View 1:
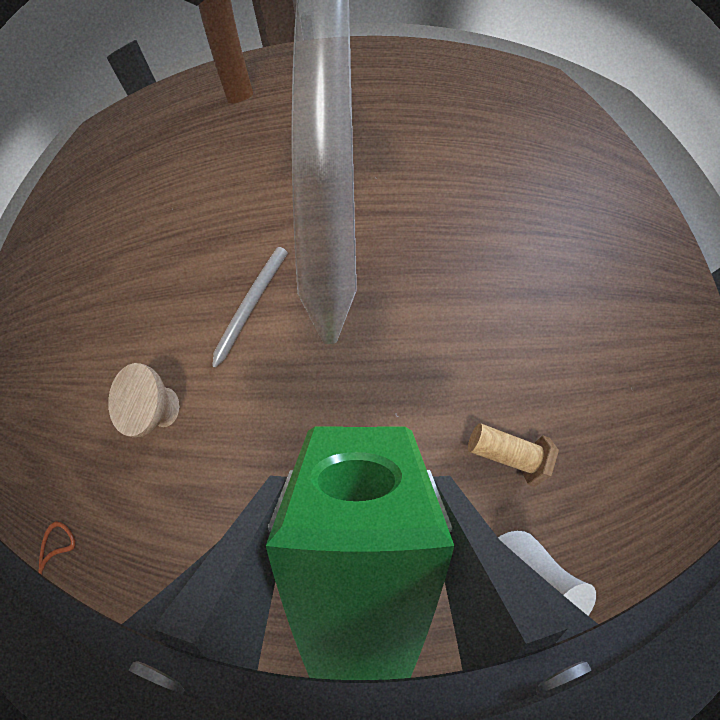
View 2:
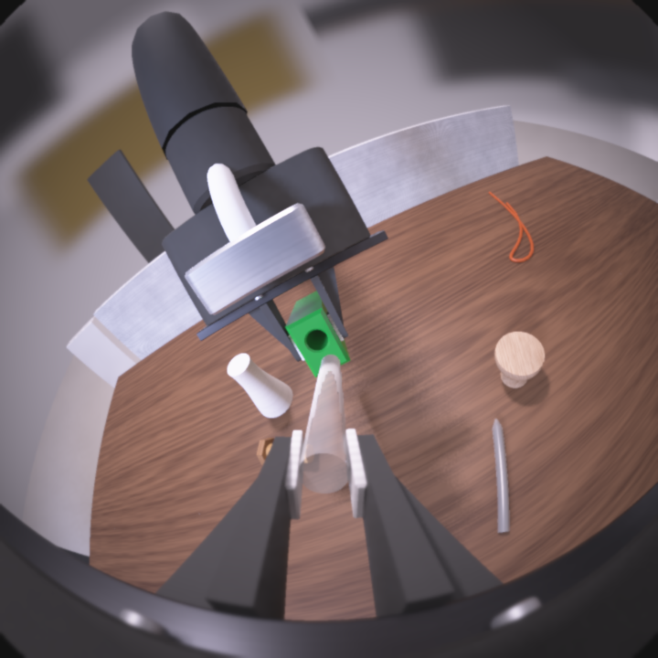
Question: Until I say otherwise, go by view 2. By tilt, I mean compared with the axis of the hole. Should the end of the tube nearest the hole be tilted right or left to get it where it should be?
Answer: left
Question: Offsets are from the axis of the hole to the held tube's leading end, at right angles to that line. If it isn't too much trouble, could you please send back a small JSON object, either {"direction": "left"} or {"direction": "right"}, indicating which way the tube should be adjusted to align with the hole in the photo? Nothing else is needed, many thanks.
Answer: {"direction": "left"}
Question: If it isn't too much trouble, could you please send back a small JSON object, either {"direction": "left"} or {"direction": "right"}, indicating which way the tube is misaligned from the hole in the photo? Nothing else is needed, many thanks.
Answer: {"direction": "right"}
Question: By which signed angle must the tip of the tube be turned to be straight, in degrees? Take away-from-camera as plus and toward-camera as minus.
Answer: -10°
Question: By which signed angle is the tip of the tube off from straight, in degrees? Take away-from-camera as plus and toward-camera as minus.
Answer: +10°
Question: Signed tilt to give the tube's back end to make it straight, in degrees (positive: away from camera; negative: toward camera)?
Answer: +10°
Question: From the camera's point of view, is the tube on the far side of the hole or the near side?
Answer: The far side
